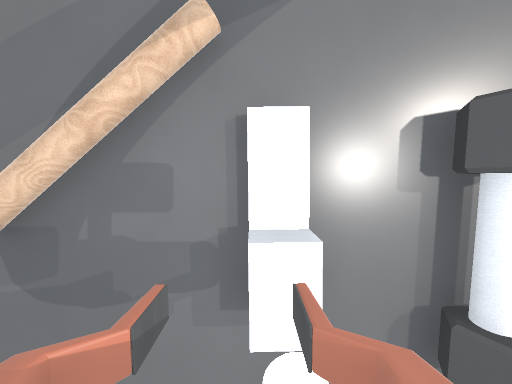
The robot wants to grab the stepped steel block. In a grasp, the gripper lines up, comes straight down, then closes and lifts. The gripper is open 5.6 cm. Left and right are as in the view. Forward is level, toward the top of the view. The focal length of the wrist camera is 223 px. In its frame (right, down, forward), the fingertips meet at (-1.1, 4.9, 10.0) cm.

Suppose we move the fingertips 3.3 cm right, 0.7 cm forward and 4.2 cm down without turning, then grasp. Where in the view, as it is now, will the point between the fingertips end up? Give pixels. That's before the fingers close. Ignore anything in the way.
(289, 253)

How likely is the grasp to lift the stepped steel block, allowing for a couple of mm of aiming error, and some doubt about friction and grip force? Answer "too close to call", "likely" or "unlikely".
likely

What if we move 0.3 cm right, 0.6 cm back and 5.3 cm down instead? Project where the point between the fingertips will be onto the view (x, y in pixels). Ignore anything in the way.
(242, 266)
